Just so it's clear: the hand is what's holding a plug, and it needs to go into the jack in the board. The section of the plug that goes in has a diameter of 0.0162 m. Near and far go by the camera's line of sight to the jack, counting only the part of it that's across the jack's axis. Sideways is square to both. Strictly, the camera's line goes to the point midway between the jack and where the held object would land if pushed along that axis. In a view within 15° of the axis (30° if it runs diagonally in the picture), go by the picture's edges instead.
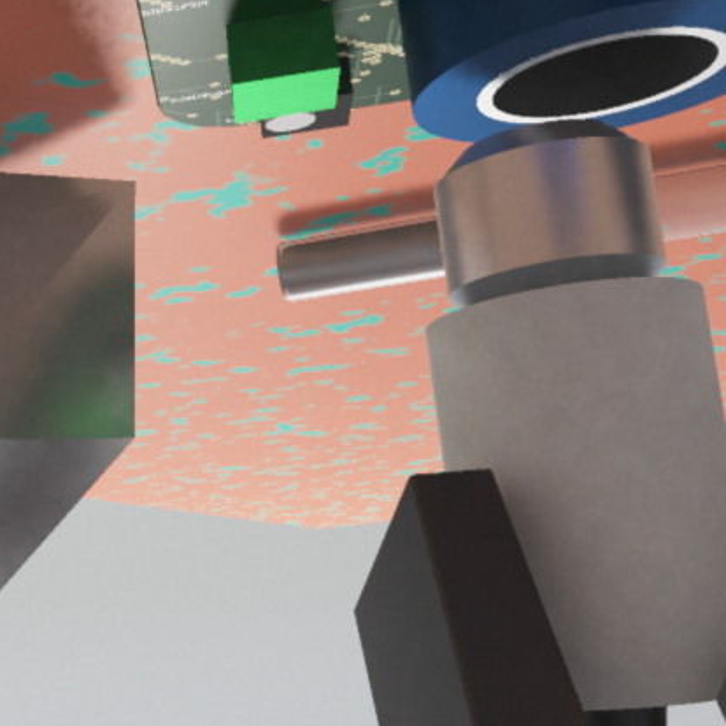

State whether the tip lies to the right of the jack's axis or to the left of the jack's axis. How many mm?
left, 5.6 mm
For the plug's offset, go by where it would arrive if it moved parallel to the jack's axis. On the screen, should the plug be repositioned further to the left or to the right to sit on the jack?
It should be repositioned further to the right.
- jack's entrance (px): [601, 78]
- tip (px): [534, 144]
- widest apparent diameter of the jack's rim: 232 px
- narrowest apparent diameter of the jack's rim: 67 px
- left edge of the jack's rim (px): [491, 102]
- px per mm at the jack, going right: 13.8
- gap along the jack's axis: 5.0 mm
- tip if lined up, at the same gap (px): [611, 137]
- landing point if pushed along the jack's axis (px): [525, 86]
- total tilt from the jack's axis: 0.0°
